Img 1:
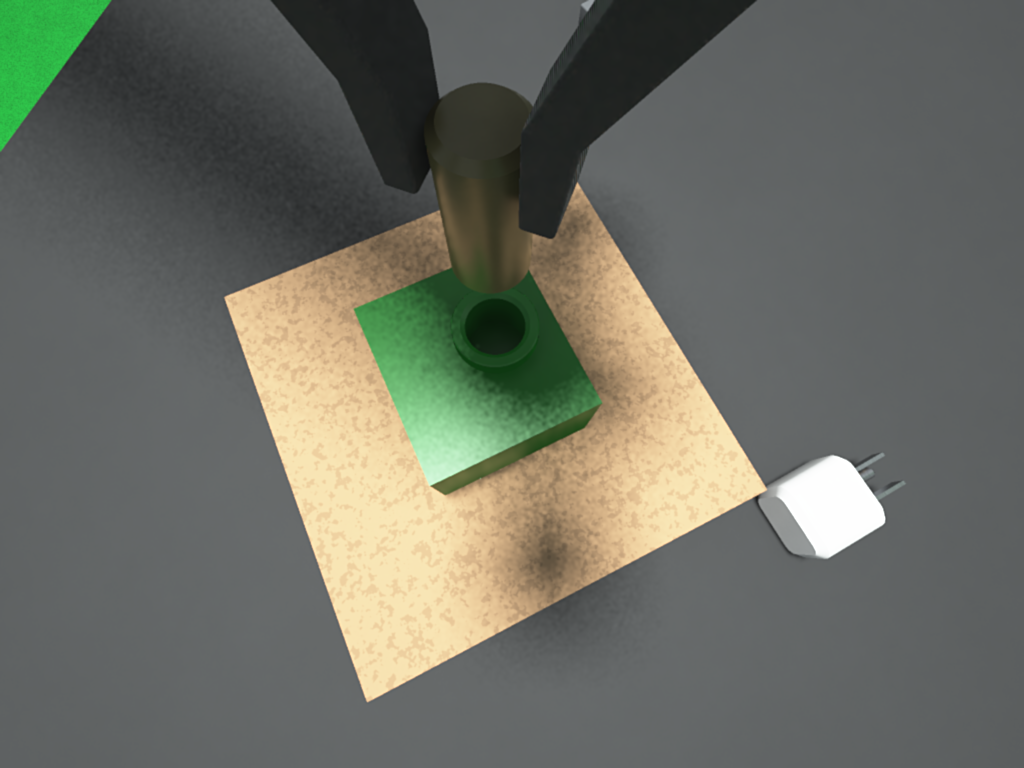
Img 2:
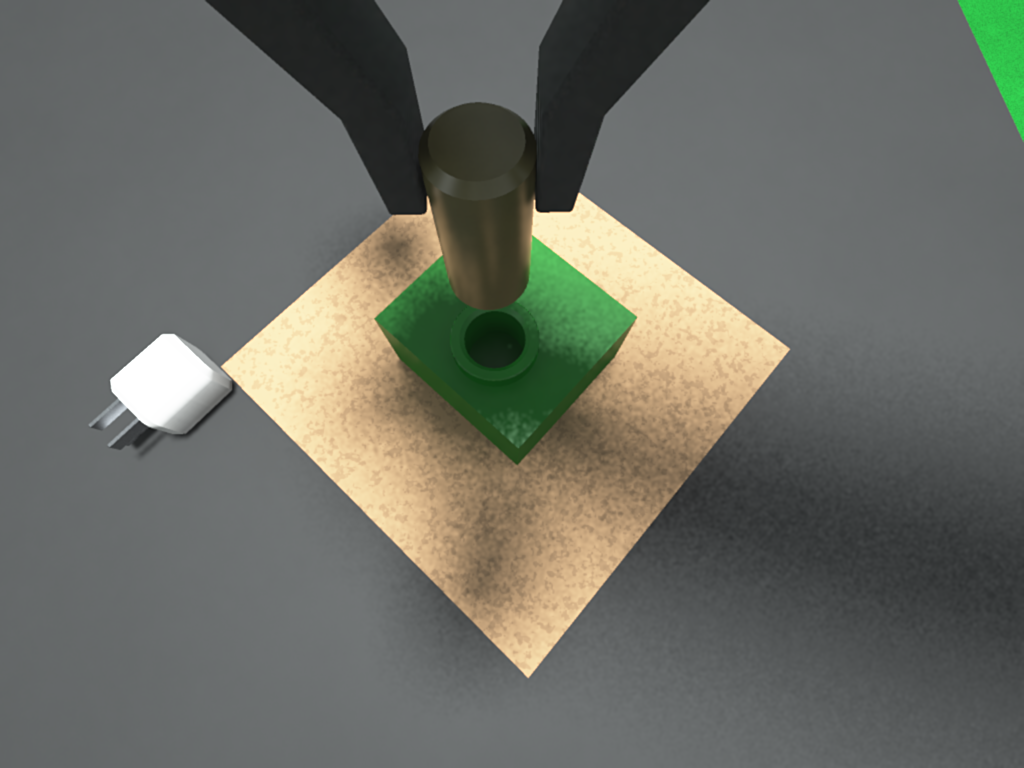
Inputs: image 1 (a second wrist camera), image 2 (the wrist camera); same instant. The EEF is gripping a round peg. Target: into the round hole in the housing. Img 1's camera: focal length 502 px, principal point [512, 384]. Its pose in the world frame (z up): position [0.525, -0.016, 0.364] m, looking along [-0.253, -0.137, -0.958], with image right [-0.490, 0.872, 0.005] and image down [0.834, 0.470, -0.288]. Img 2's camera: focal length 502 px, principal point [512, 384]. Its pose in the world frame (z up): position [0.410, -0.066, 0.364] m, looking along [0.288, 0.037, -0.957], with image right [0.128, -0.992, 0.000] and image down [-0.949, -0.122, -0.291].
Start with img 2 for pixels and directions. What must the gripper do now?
It's lined up and straight, so guide it straight in.
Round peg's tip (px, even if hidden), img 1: [490, 261]
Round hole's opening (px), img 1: [495, 324]
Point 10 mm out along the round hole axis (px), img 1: [494, 311]
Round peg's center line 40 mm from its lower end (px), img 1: [483, 142]
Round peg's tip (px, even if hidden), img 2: [489, 277]
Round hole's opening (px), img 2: [494, 337]
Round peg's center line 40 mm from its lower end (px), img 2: [478, 161]
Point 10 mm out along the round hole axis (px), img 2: [493, 325]
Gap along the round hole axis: 39.5 mm
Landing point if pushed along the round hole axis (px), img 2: [494, 337]
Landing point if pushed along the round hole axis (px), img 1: [495, 324]
